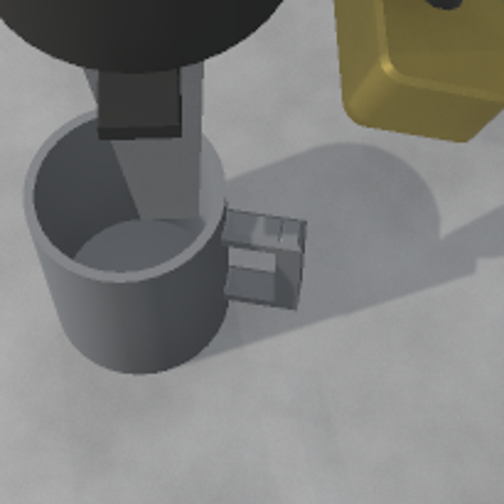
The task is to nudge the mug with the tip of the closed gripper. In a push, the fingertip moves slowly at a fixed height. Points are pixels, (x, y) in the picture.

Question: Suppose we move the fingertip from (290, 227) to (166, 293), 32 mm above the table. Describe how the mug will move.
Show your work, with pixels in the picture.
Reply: In the picture, it goes mostly left.
The center of mass is at (152, 254). Projected to the push's height, it's at (153, 260).
The push's line passes below the center of mass.
Pushing left, below the center of mass, turns it clockwise.
Answer: It slides, and turns clockwise by about 25° (seen from above).
